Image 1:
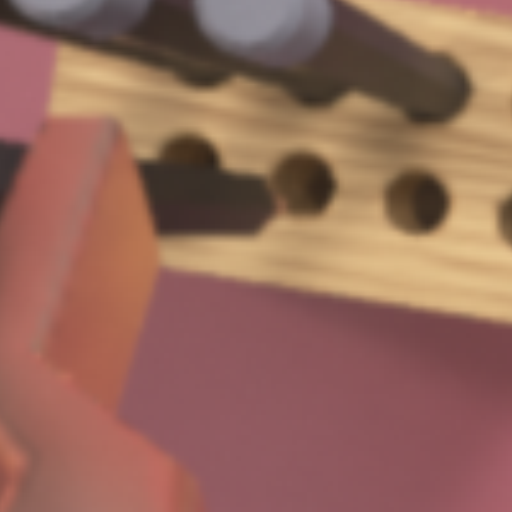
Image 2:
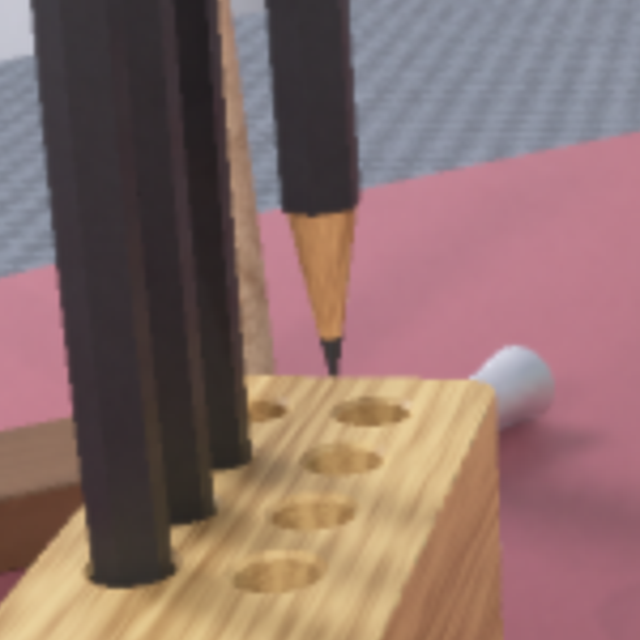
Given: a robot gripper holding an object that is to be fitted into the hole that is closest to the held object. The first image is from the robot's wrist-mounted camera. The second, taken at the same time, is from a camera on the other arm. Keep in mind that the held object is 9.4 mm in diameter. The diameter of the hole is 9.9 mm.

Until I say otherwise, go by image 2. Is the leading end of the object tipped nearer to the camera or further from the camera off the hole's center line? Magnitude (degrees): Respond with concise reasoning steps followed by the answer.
If it were straight, the object would be seen about 71° from end-on
It's seen about 69° from end-on
Its rear end leans 71 - 69 = 2° nearer to the camera, so its leading end points further from the camera
=> Further, 2°
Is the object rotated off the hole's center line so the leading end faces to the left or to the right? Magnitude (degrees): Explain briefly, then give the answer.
Leading end at (334, 376)
30 mm back along its center line: (315, 125)
If it were straight, that would be at (319, 123)
The difference has a component of 3.8 px to the left
At about 9.11 px/mm, that's 3.8 / 9.11 = 0.4 mm
Its rear end leans asin(0.4 / 30) = 1° that way, so its leading end points to the right
=> Right, 1°
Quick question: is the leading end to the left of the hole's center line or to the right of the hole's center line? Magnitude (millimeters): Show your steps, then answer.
Leading end at (334, 376), hole at (312, 510)
Gap along the axis ≈ 16.1 mm
Pushed straight in, it lands at (342, 504)
Its miss has a component of 29.8 px to the right
Scale that way ≈ 8.47 px/mm
Offset = 29.8 / 8.47 = 3.5 mm
=> Right, 3.5 mm
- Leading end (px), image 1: (286, 207)
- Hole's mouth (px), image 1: (302, 185)
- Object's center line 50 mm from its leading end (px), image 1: (158, 198)
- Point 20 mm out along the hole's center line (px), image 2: (301, 350)
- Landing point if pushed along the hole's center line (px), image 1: (314, 208)
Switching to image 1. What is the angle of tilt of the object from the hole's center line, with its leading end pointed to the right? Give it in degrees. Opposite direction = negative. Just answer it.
1
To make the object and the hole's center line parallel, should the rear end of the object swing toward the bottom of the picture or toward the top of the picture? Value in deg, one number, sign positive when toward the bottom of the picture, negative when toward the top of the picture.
1
